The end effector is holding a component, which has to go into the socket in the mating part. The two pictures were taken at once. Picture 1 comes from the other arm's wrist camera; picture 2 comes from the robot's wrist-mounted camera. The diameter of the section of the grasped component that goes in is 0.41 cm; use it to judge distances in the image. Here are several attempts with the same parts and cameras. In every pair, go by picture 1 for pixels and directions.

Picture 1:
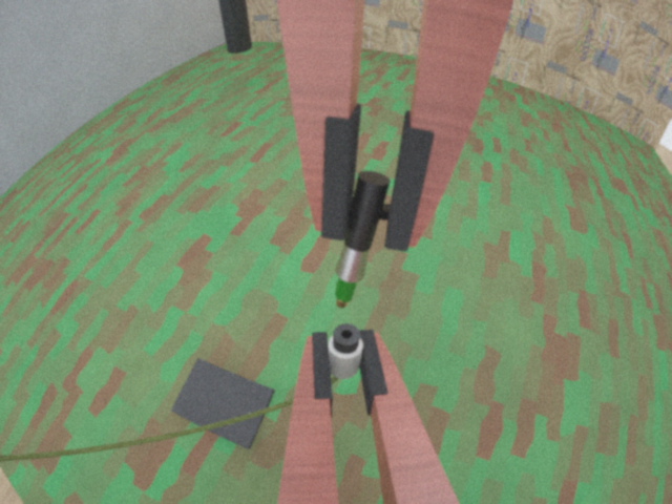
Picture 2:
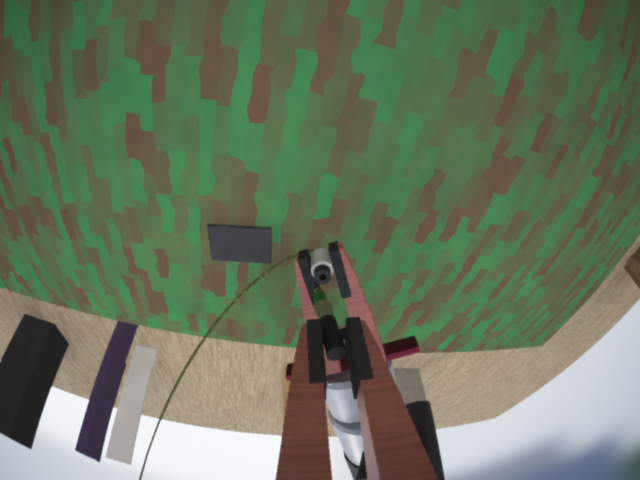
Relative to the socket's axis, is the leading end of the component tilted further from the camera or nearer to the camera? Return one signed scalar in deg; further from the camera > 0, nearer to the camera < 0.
-1
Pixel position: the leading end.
(341,304)
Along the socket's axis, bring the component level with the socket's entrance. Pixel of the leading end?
(339,329)

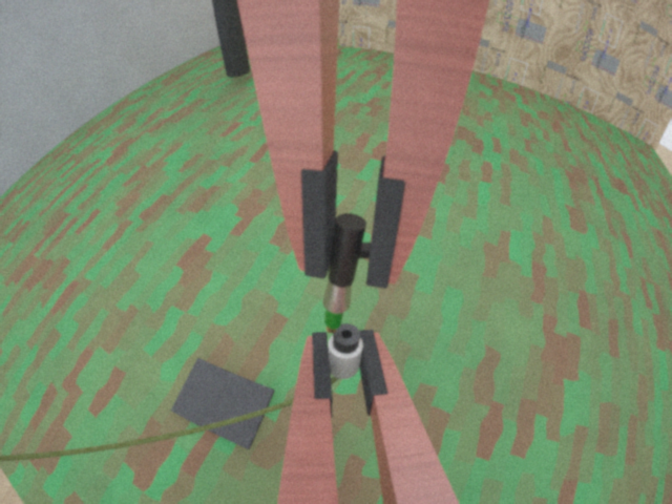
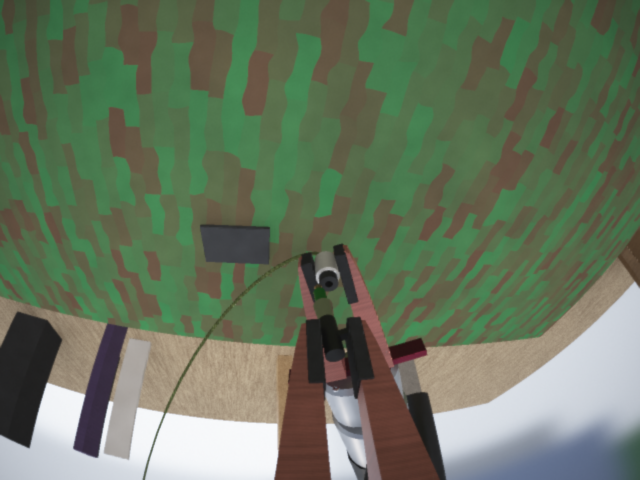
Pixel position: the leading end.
(331,329)
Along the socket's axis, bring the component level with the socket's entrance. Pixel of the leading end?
(331,332)

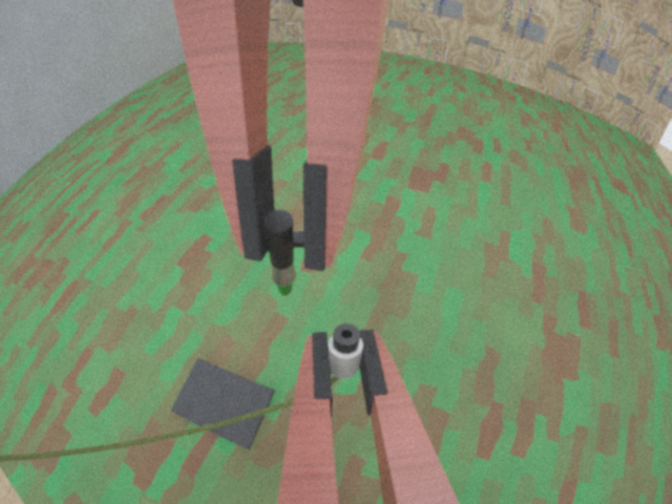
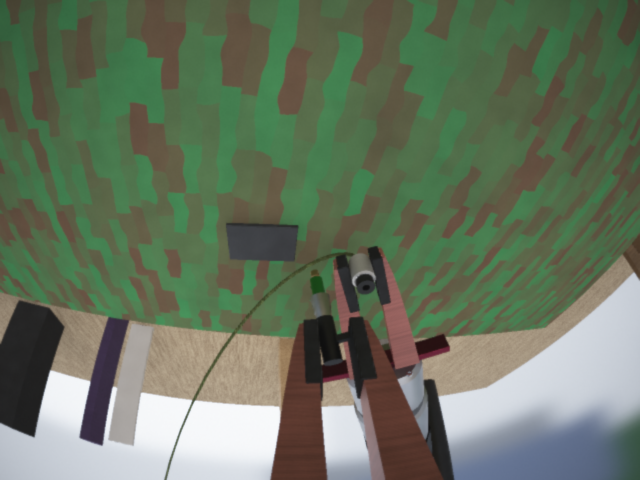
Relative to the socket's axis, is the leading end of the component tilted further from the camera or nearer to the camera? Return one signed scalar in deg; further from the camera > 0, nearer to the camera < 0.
19
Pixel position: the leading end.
(285,292)
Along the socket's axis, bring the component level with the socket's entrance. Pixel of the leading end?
(285,295)

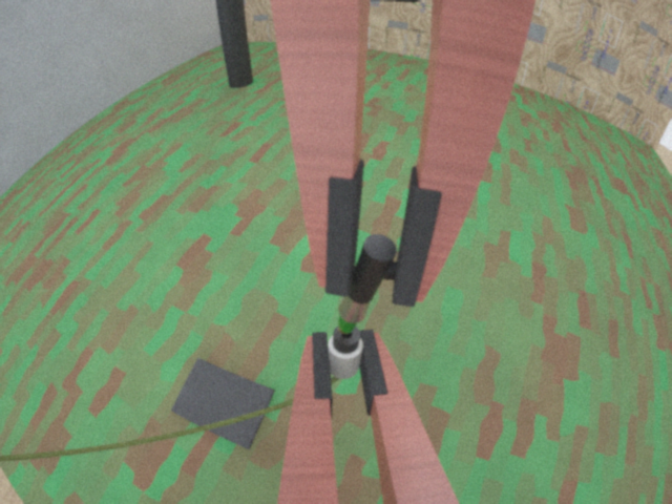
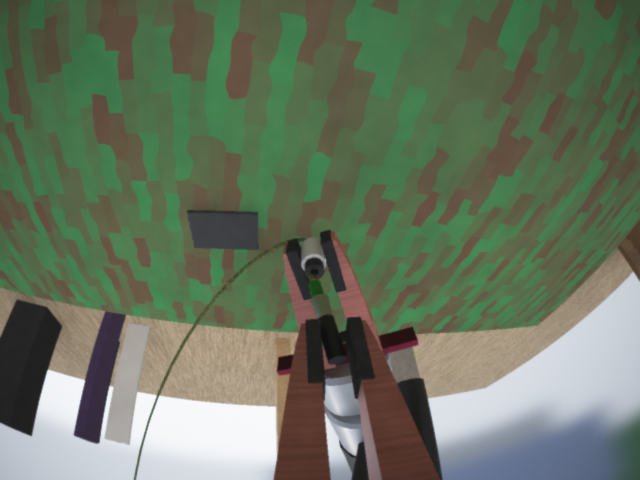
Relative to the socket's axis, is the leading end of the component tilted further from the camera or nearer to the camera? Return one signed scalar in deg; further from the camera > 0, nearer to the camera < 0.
12
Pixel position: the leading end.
(343,329)
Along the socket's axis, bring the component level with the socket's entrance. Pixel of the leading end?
(343,334)
